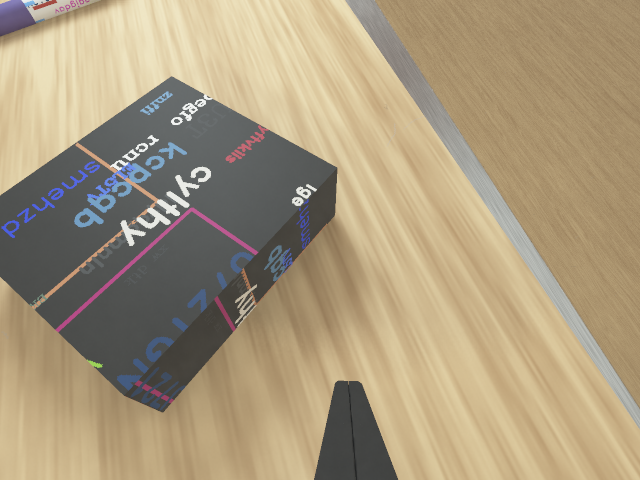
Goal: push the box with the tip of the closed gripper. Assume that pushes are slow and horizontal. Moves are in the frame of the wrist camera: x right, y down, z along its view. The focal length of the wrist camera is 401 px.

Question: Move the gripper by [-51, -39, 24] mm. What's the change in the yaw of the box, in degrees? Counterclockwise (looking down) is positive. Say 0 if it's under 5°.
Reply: 0
